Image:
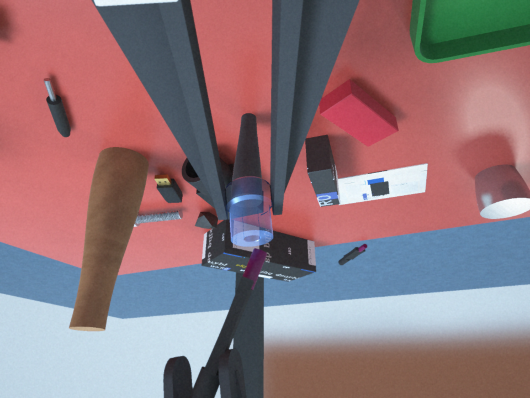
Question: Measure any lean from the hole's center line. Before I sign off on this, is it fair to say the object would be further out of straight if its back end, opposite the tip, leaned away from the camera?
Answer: Yes
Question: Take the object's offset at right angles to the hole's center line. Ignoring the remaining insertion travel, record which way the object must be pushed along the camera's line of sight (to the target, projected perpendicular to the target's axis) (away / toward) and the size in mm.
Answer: Toward, 3.3 mm
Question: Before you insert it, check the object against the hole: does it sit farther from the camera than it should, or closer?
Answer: Farther
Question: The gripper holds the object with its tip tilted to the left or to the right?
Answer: The tip is tilted to the right.
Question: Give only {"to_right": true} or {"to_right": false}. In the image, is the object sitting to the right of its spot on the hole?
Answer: {"to_right": true}
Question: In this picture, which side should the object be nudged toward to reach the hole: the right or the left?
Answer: It should be nudged toward the left.
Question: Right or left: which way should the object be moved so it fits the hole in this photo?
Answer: left
